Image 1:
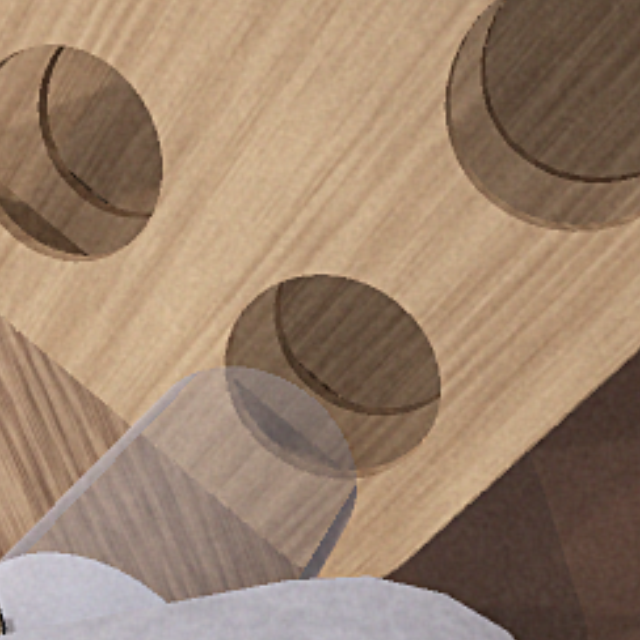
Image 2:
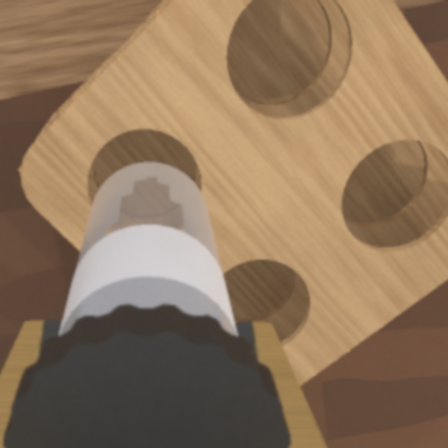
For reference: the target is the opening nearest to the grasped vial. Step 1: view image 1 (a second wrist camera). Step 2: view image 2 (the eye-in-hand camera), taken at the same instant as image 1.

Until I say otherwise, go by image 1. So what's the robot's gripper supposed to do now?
It's lined up and straight, so push it straight in.
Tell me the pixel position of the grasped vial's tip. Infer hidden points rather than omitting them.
(249, 466)
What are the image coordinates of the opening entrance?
(328, 380)
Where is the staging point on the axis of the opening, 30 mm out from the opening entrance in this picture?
(251, 483)
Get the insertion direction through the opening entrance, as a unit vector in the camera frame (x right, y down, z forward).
[0.42, -0.43, 0.79]
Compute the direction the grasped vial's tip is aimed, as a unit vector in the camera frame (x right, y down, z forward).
[0.42, -0.43, 0.79]
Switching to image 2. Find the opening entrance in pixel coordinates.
(144, 188)
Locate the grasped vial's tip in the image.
(149, 220)
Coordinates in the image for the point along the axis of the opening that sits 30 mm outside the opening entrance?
(143, 225)
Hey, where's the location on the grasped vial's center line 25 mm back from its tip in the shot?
(149, 261)
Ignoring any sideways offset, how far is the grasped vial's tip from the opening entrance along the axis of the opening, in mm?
28 mm
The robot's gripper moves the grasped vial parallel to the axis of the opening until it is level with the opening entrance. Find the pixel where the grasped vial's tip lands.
(149, 185)
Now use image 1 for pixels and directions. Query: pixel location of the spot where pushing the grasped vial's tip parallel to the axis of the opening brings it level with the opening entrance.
(322, 371)
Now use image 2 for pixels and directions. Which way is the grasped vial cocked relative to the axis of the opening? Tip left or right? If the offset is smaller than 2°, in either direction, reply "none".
none
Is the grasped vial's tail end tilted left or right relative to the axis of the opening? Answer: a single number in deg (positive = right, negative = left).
0
